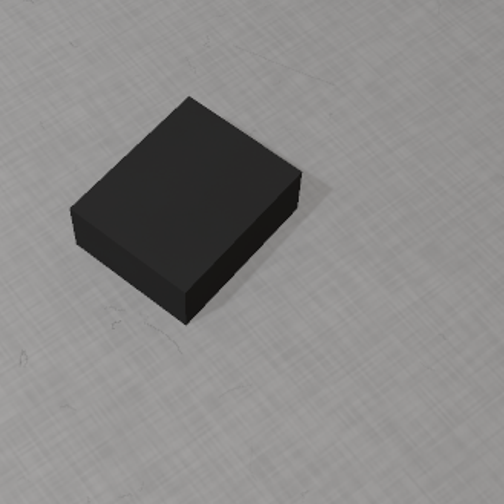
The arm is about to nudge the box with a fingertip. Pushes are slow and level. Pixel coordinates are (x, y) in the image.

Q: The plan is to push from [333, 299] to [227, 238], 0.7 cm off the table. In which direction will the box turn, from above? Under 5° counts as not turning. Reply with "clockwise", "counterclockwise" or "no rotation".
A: no rotation
